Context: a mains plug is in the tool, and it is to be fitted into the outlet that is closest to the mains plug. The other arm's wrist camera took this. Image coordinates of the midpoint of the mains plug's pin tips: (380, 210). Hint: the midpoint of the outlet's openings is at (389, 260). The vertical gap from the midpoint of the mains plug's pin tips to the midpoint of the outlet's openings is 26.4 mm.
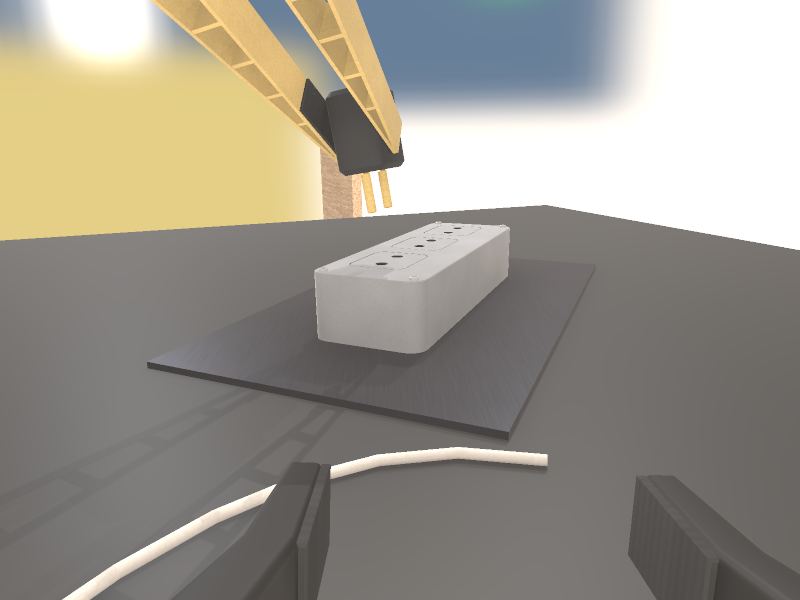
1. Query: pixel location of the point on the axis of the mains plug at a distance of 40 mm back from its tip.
(365, 125)
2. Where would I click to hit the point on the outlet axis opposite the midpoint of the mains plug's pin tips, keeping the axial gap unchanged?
(388, 208)
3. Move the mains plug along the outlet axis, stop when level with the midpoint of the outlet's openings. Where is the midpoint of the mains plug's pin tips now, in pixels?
(381, 263)
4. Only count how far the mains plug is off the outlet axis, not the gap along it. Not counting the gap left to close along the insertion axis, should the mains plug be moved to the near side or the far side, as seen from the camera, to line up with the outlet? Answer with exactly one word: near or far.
far
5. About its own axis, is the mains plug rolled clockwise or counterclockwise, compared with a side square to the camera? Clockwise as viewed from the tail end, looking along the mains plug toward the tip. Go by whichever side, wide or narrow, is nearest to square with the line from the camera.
clockwise
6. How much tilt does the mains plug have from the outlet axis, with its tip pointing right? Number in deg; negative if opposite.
9
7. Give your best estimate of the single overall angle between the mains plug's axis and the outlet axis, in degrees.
9 deg
